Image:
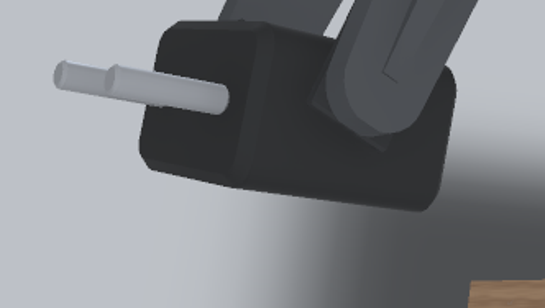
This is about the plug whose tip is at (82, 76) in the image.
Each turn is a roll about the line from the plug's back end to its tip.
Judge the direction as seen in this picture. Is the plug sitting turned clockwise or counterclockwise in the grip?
clockwise

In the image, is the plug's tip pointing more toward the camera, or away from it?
toward

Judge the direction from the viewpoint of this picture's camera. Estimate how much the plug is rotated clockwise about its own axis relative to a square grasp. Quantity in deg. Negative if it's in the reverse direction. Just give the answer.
11
